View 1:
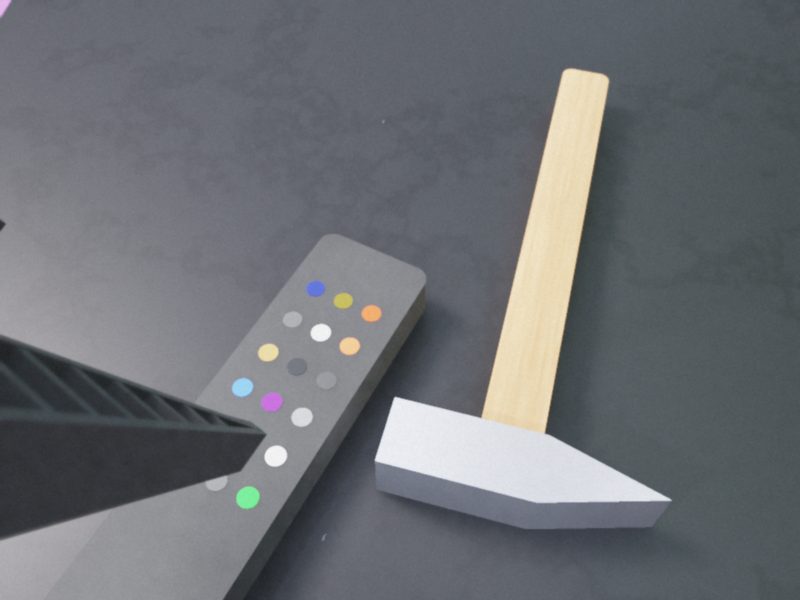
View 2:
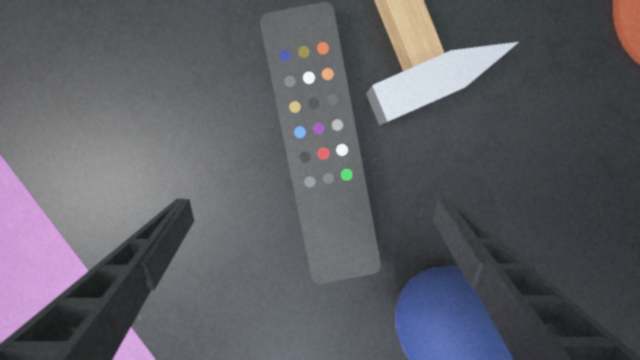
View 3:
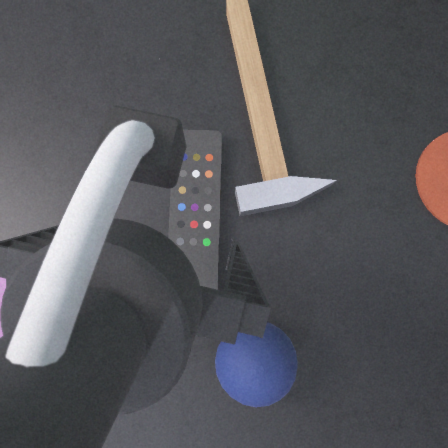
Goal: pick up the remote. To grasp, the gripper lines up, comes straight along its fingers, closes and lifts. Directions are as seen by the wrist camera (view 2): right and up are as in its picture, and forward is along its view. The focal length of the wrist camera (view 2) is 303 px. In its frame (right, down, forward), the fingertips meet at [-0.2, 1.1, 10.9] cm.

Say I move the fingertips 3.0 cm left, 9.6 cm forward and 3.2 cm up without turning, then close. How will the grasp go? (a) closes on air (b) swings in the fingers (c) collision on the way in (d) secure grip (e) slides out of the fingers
c

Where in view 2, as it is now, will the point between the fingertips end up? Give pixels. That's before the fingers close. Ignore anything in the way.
[272, 148]

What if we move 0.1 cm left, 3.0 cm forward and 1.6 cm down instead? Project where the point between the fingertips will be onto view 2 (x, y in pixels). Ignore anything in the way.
[312, 237]

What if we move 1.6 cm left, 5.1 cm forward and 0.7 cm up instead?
[286, 187]

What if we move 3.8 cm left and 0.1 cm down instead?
[208, 211]

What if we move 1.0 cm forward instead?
[315, 207]

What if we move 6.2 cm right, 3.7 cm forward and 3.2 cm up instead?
[445, 136]

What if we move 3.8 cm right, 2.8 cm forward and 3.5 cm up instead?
[400, 125]

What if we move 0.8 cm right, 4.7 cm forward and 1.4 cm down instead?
[331, 228]

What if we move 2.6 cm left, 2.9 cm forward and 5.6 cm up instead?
[258, 79]
